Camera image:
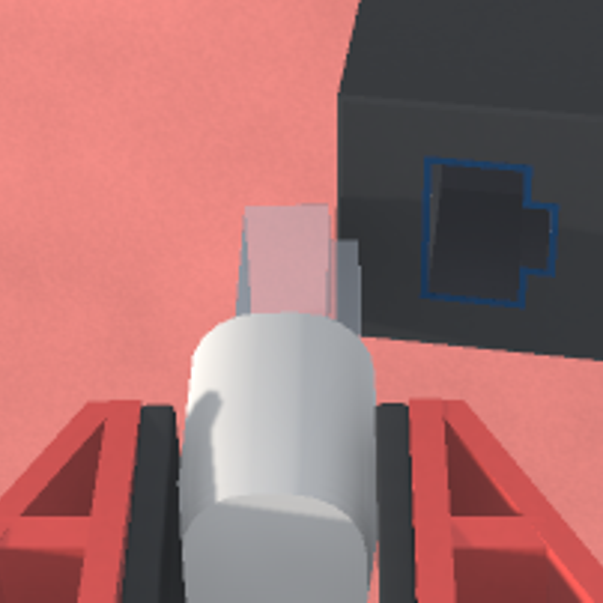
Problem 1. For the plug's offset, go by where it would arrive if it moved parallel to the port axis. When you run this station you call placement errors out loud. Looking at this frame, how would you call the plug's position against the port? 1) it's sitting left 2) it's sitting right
1
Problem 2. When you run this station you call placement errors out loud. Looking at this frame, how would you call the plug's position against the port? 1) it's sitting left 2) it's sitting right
1
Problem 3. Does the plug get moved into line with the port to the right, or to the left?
right
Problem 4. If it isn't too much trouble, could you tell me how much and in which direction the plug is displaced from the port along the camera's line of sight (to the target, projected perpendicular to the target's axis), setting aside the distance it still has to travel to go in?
4.3 mm away from the camera
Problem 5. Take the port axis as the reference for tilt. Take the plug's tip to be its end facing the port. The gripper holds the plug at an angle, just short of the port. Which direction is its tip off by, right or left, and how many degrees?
Left, 6.6 degrees
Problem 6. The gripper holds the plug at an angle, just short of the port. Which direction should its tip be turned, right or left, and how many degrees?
Right, 6.6 degrees
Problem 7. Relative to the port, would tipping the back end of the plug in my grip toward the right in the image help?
No
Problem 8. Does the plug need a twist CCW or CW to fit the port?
It needs a 2.4° twist CW.
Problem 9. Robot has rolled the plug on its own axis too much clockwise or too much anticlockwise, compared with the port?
anticlockwise
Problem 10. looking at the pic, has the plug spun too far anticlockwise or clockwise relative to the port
anticlockwise
